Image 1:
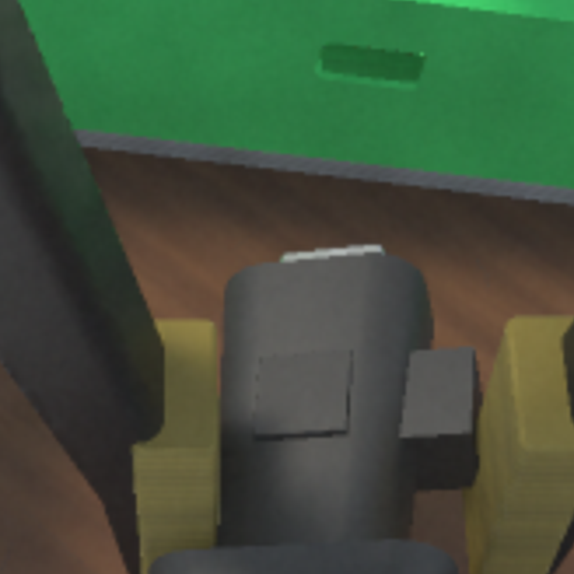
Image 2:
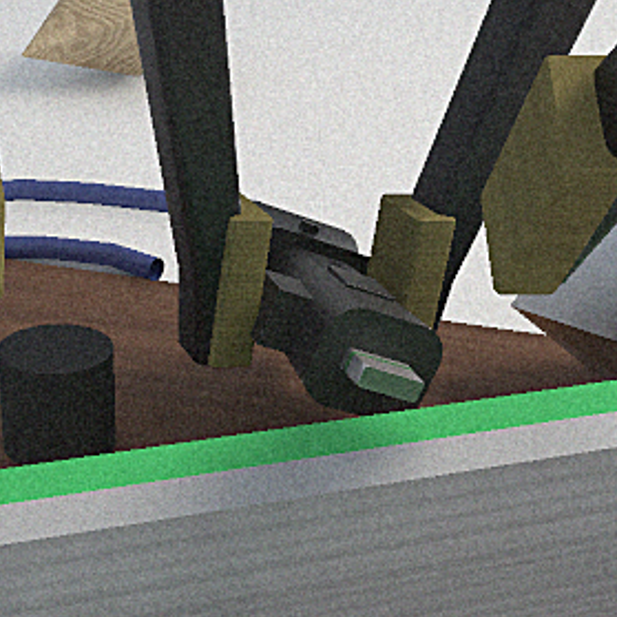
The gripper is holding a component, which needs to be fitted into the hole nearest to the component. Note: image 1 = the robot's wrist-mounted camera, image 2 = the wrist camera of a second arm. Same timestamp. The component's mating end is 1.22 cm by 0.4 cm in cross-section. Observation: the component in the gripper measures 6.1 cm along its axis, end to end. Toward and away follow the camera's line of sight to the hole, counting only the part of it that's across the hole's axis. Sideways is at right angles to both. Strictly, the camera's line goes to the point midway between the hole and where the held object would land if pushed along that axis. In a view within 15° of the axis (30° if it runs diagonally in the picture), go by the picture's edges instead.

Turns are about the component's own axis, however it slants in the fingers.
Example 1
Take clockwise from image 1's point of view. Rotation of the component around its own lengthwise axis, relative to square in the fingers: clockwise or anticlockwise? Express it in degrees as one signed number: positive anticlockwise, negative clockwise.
15.6
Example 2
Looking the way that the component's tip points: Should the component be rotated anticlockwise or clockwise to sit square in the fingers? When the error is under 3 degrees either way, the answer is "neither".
Clockwise
